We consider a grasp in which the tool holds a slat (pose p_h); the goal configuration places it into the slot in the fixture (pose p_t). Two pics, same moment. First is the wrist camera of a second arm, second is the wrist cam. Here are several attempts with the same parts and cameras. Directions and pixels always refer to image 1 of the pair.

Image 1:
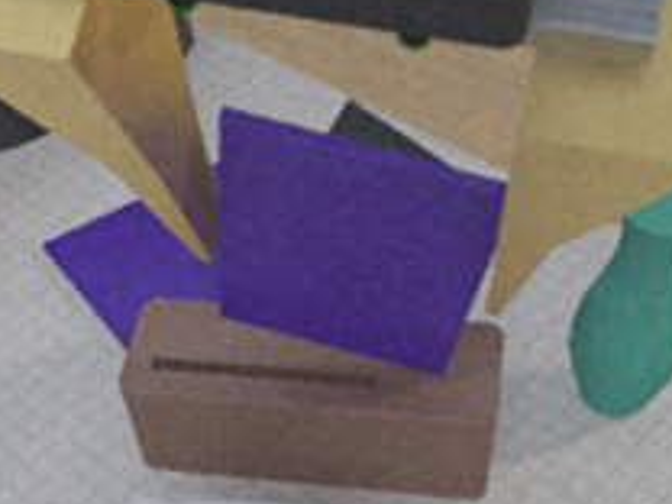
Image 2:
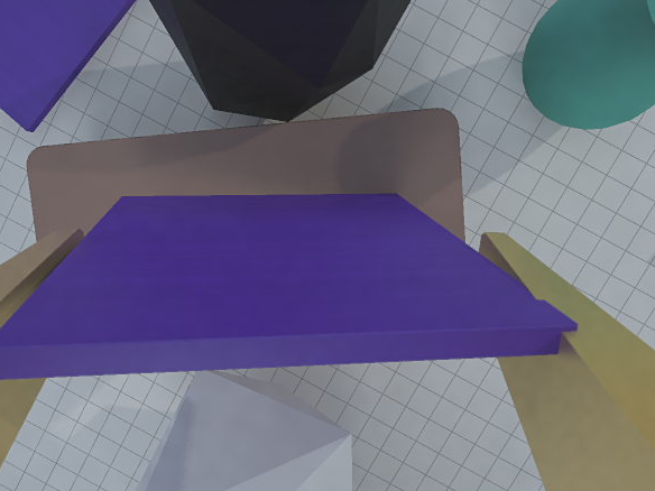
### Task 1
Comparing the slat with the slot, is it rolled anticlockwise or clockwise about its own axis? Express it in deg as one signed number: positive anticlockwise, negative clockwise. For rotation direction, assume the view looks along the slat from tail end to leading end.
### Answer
-5
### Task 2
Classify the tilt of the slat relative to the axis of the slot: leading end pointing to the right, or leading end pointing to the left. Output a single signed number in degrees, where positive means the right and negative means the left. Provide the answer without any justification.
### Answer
-6
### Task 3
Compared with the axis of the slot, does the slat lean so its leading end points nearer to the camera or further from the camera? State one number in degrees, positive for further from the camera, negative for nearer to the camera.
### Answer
15
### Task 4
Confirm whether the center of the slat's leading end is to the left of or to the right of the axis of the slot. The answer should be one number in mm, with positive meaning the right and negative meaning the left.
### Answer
20.6
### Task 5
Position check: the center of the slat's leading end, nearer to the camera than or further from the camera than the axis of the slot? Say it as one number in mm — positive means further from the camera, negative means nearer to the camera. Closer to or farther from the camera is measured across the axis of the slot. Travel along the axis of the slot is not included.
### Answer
2.7

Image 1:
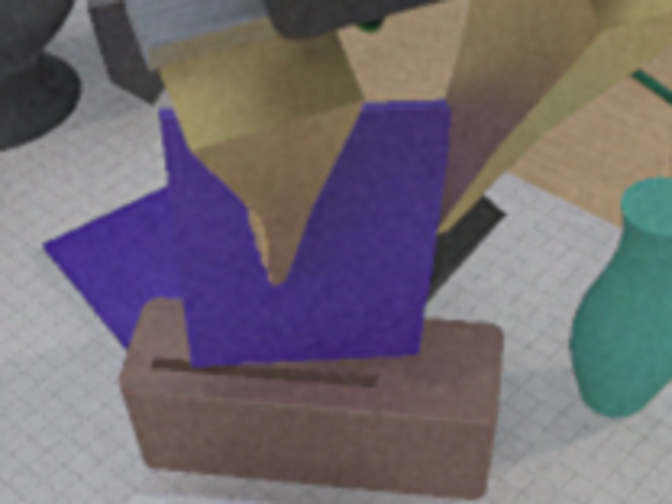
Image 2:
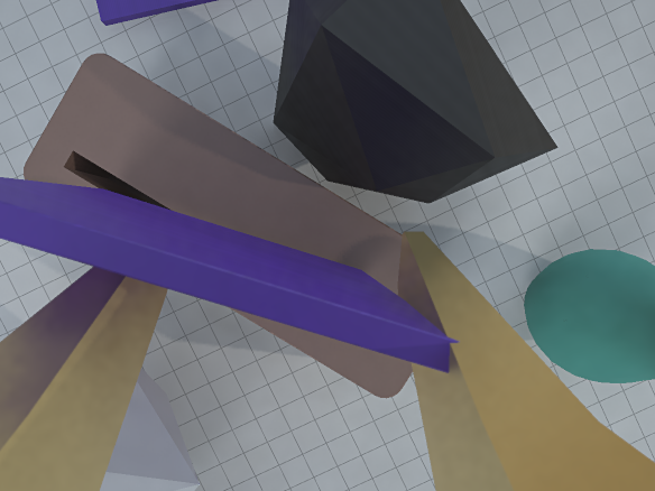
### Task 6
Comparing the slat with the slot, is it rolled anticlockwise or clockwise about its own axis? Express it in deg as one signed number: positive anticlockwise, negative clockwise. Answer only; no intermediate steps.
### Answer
14
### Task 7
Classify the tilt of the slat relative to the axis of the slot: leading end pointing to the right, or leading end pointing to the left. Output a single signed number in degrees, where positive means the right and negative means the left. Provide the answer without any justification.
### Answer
-4
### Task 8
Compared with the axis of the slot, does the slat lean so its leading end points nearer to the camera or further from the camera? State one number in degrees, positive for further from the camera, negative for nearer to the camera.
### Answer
1
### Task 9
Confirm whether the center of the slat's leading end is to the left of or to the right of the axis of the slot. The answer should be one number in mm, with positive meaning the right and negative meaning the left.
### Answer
12.5
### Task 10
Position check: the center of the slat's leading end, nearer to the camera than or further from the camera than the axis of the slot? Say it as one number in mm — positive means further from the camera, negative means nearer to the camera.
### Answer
1.3

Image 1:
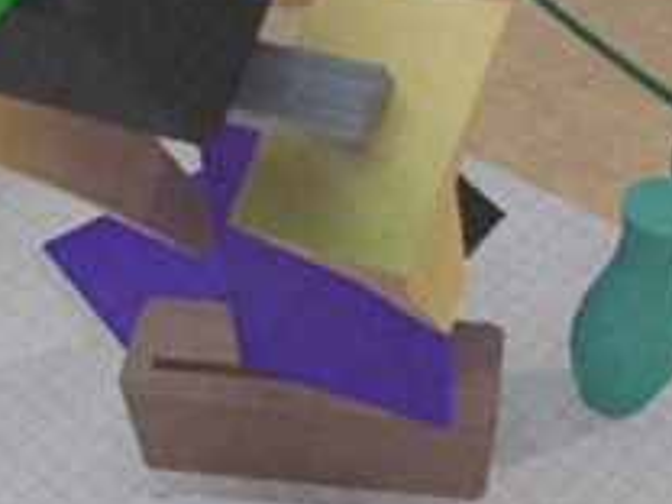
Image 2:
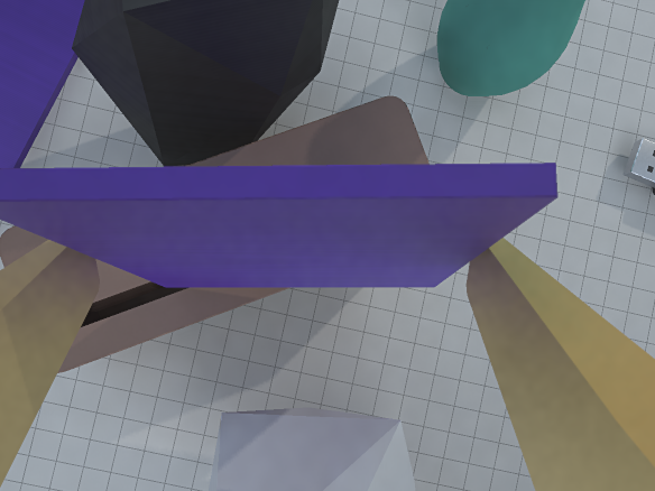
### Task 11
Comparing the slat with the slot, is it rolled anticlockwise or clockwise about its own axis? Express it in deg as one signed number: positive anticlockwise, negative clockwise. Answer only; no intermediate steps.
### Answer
-21
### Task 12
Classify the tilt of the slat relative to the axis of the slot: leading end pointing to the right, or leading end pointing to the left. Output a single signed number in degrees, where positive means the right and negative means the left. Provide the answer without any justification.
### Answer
2
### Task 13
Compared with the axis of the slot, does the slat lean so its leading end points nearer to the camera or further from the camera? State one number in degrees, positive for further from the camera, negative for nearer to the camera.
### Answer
-9
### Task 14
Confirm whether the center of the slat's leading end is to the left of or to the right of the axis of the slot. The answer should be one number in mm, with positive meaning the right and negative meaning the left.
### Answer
21.7
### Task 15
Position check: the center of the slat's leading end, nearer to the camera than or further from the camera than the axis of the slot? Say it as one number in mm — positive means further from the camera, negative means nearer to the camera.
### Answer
-15.7
